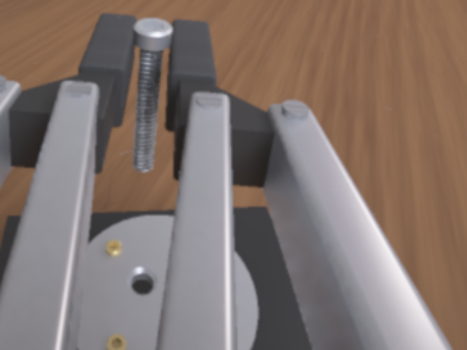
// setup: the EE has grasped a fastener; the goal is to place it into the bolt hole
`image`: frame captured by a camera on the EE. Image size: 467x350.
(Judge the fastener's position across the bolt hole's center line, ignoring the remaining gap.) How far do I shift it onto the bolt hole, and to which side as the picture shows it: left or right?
2.7 mm to the right
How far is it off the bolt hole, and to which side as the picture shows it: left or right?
2.7 mm to the left
